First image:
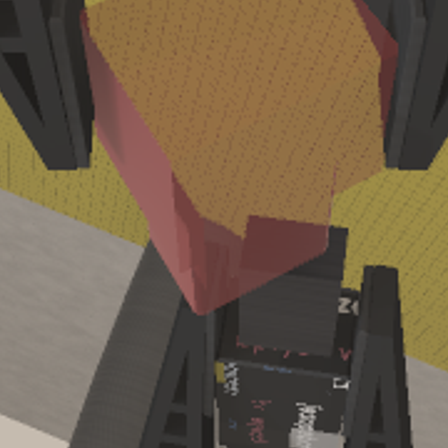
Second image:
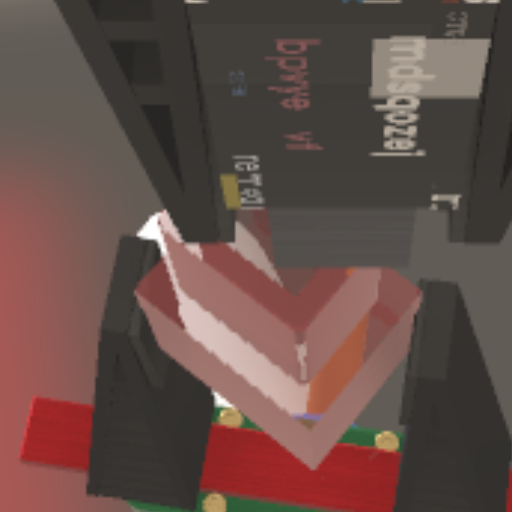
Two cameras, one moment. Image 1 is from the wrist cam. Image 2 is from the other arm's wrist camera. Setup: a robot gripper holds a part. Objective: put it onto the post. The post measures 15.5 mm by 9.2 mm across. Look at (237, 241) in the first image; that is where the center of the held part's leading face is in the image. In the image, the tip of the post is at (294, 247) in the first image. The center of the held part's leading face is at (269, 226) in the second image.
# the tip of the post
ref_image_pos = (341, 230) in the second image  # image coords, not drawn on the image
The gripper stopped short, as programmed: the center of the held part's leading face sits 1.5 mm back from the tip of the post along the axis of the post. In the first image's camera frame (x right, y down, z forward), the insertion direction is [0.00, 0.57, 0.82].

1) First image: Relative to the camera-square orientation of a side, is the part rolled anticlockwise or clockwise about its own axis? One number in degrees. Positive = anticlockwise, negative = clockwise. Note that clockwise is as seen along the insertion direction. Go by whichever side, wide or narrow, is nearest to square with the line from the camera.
30
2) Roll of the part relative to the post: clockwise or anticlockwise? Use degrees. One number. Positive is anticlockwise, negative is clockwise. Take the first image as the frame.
38
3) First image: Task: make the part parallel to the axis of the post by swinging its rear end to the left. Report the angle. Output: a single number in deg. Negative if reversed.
0
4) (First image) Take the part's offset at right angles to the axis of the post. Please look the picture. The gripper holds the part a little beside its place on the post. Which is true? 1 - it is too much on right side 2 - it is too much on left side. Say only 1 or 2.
2
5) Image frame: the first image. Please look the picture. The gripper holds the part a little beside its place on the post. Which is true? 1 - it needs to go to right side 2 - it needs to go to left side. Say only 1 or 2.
1
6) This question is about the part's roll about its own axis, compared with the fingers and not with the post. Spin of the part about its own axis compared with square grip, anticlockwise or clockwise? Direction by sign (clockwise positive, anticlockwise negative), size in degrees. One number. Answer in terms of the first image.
-30
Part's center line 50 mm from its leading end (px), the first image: (237, 38)
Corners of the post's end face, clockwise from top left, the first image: (248, 214), (348, 227), (342, 282), (239, 268)
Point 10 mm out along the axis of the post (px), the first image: (297, 215)
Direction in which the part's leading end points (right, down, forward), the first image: [0.00, 0.57, 0.82]
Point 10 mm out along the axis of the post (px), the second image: (341, 258)
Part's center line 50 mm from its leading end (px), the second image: (284, 342)
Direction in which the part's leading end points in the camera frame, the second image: [0.00, -0.38, -0.92]
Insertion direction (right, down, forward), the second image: [0.00, -0.38, -0.92]
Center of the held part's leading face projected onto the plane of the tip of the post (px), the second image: (268, 221)
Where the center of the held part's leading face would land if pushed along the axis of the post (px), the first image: (237, 246)
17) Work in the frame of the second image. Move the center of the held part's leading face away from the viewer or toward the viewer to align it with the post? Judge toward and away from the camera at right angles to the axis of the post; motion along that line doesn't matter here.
Toward
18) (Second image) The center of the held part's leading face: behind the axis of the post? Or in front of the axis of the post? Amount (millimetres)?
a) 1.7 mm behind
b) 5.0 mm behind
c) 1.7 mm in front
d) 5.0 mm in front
a
